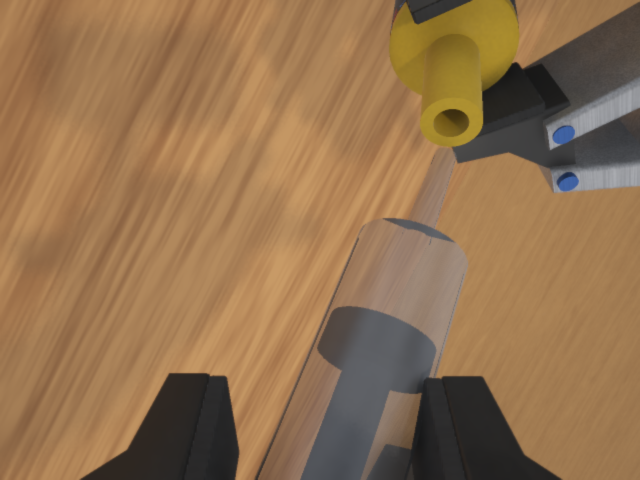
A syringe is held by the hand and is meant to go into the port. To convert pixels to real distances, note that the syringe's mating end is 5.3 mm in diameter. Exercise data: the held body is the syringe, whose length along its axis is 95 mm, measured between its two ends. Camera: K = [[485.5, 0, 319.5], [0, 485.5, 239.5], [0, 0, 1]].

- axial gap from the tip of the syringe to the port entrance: 1 mm
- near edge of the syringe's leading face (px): (445, 147)
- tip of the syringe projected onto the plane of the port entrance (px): (445, 152)
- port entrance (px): (451, 123)
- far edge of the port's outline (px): (450, 137)
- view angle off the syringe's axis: 49°
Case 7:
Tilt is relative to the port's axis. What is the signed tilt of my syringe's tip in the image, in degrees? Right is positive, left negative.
14°
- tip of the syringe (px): (445, 155)
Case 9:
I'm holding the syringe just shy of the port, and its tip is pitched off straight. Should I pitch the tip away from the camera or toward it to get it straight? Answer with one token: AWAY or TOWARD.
AWAY
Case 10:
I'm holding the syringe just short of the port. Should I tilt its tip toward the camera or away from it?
Away from the camera.
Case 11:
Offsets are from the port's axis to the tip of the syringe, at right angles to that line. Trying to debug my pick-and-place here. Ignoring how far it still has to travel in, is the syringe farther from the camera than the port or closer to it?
Farther
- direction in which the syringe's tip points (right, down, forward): [0.38, -0.81, 0.45]
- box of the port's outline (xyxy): [433, 108, 469, 137]
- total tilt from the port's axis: 15°
